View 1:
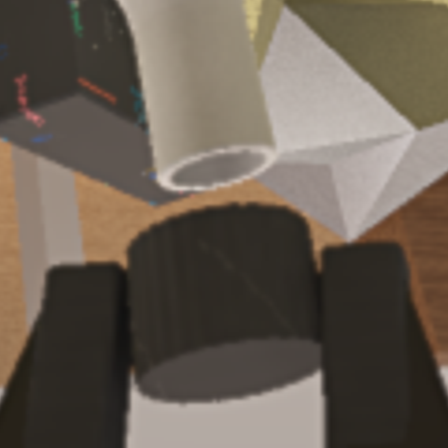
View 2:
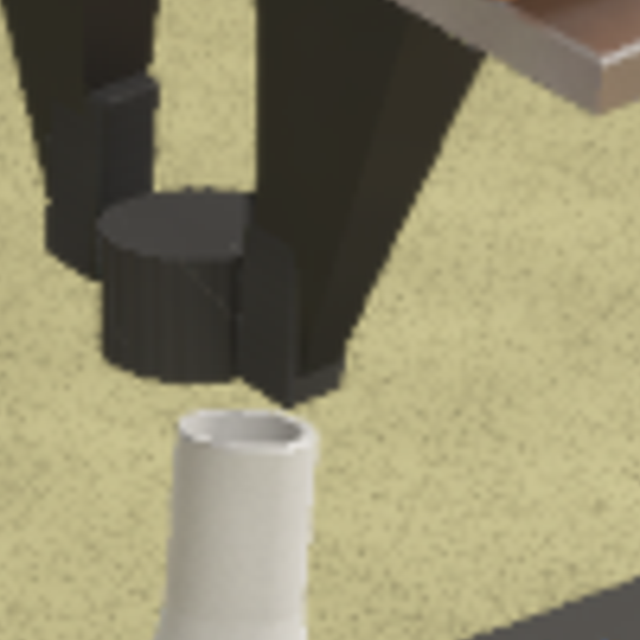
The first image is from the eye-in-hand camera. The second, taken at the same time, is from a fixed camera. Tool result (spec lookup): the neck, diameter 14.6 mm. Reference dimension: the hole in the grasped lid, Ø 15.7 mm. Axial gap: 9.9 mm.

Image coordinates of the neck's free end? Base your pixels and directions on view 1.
(218, 169)

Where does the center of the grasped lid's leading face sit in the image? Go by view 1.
(218, 241)

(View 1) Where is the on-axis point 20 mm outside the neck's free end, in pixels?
(254, 348)

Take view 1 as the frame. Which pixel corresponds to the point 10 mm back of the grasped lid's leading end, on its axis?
(231, 337)

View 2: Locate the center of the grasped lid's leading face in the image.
(198, 346)

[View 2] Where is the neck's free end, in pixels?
(246, 428)

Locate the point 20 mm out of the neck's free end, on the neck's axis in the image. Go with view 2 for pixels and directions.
(260, 239)

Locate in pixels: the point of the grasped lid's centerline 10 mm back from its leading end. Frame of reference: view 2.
(197, 254)

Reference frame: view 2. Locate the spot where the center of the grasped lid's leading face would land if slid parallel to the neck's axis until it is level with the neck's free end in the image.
(191, 440)

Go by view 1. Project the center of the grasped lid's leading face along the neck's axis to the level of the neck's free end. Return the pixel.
(201, 152)

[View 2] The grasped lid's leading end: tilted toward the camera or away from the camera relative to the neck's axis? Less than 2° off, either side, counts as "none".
away

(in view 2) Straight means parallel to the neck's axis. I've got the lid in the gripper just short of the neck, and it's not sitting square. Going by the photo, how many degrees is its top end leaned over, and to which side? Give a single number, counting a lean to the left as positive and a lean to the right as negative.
4°

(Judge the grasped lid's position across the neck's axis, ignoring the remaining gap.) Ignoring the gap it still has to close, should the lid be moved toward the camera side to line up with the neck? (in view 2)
No

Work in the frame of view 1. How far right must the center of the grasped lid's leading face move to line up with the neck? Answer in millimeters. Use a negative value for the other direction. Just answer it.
1.6

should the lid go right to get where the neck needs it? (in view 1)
yes
